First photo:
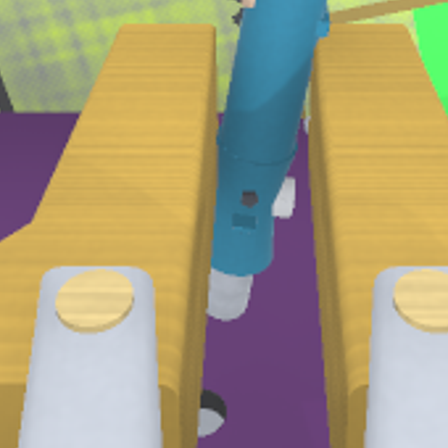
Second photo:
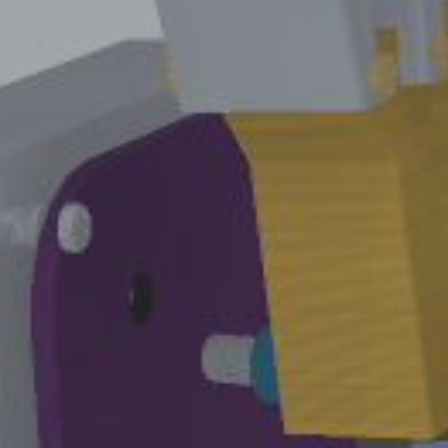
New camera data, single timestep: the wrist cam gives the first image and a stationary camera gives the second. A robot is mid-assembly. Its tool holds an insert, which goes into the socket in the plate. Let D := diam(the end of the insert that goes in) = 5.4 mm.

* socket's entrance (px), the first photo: (198, 412)
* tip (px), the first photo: (223, 302)
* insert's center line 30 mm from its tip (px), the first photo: (270, 76)
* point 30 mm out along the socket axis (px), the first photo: (190, 188)
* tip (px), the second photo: (214, 357)
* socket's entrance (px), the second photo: (141, 298)
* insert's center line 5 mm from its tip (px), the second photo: (249, 361)
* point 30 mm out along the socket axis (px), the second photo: (378, 312)
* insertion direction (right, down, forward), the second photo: [-0.86, 0.05, 0.51]
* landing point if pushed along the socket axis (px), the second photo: (135, 352)
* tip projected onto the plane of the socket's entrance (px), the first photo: (224, 371)
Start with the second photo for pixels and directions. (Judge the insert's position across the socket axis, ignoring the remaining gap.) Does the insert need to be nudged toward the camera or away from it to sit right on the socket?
Away from it
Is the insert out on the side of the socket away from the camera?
No
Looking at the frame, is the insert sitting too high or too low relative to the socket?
Too low
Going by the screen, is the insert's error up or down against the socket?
The error is down on the screen.
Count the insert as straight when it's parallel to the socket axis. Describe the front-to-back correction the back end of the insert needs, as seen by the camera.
Leaning away from the camera
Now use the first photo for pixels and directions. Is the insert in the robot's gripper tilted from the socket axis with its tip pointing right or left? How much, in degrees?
left, 10 degrees
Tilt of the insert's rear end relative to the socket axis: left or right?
right
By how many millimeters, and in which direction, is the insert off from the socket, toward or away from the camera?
6 mm away from the camera
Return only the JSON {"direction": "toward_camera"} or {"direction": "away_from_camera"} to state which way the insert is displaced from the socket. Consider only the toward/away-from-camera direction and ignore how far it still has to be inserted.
{"direction": "away_from_camera"}
